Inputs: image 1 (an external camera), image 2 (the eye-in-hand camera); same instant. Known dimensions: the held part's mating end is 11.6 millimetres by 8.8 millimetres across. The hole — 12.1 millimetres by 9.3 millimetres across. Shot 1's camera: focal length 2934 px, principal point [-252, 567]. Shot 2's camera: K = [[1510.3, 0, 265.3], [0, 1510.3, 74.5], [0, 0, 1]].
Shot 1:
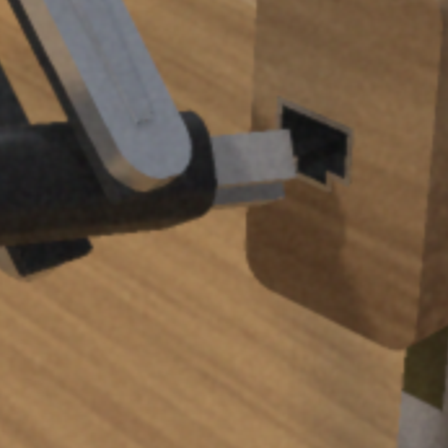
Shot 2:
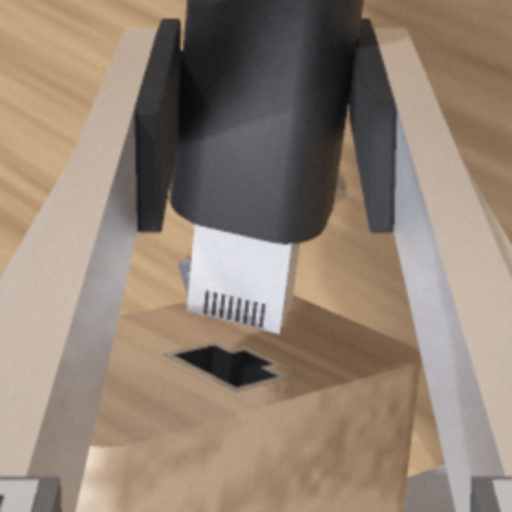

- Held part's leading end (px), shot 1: [269, 161]
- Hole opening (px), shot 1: [313, 141]
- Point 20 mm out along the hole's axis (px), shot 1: [211, 191]
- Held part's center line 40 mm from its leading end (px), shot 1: [19, 185]
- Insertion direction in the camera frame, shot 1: [0.78, -0.40, 0.48]
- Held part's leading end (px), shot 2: [239, 308]
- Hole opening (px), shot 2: [225, 365]
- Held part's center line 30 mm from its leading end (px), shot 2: [265, 93]
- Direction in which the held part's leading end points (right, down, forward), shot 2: [-0.10, 0.88, 0.46]
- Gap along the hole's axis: 7.7 mm
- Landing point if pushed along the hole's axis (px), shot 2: [234, 367]
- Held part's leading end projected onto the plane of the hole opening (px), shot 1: [307, 143]
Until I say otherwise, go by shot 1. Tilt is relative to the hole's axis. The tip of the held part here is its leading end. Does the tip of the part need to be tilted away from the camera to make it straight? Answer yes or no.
yes
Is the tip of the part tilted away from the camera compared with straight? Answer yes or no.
no
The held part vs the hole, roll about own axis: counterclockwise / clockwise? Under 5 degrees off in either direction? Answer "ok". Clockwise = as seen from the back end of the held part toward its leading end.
Counterclockwise
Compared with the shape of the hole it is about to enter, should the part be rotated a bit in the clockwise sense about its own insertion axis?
Yes
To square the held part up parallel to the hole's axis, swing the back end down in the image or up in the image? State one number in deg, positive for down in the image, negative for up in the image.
17
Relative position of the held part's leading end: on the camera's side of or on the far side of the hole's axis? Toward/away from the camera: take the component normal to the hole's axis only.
Far side
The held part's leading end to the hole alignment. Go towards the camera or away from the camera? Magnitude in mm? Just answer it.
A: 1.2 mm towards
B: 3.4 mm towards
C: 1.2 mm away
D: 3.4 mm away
A
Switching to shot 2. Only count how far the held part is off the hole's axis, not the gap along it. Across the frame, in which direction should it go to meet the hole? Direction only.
left
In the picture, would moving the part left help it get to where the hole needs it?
Yes
